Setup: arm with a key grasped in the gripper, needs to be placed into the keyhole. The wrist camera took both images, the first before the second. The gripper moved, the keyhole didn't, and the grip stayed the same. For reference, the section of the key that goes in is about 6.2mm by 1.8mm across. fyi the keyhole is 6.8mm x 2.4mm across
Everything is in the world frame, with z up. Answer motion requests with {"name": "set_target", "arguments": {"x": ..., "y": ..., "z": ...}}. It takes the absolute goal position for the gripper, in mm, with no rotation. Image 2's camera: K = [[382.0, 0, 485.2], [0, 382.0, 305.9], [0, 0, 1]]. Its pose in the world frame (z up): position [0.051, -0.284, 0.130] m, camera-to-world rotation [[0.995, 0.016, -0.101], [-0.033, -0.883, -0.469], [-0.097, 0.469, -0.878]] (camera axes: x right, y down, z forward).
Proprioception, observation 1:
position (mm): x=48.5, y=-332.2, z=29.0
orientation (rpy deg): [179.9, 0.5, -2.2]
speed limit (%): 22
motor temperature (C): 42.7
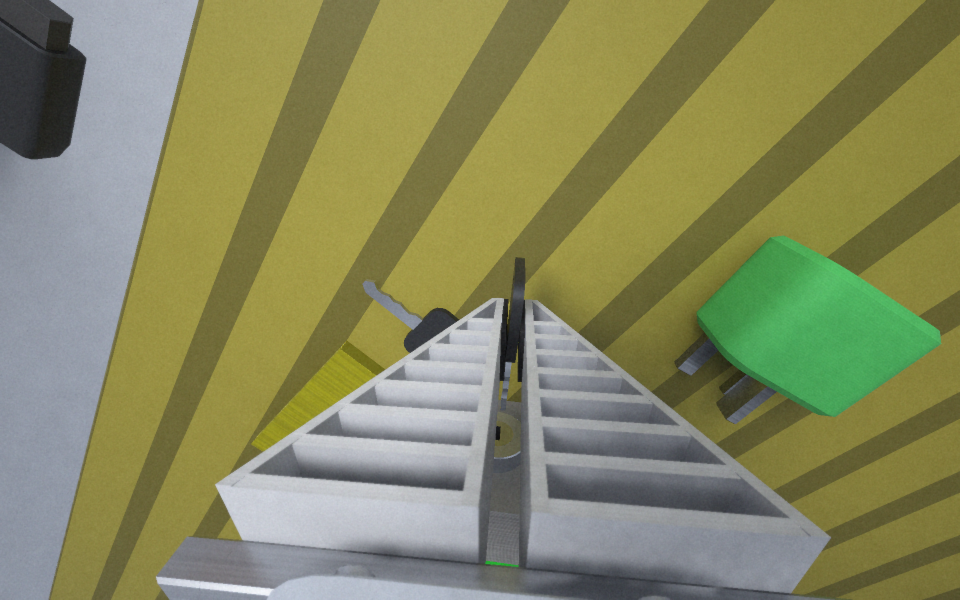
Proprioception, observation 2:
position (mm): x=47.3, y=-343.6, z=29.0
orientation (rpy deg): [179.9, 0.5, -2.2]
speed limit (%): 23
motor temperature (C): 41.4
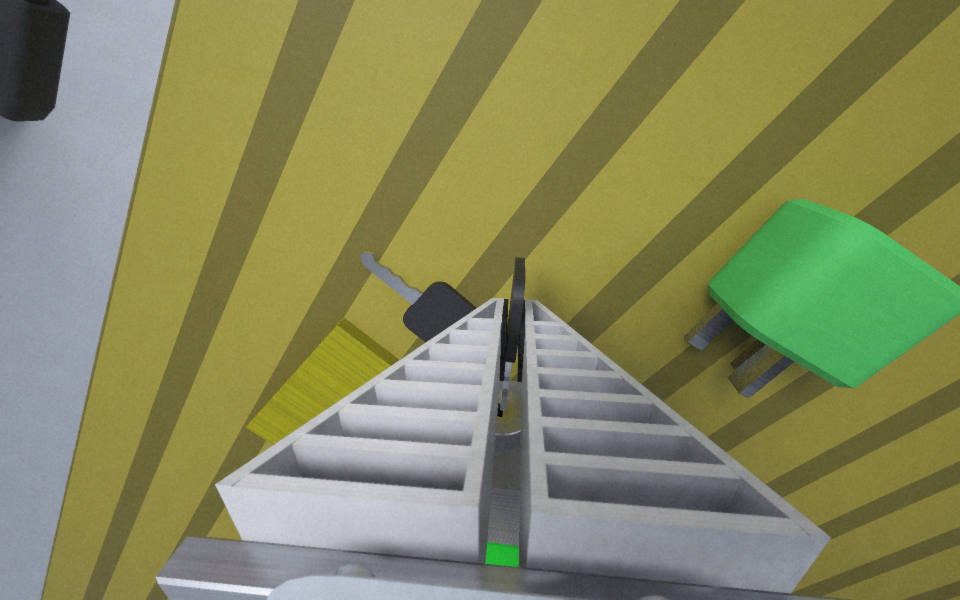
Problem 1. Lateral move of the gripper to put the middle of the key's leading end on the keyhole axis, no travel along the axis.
{"name": "set_target", "arguments": {"x": 46.4, "y": -343.5, "z": 25.2}}

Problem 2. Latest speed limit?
23%

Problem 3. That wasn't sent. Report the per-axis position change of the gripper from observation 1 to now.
x=-1.2, y=-11.4, z=0.0
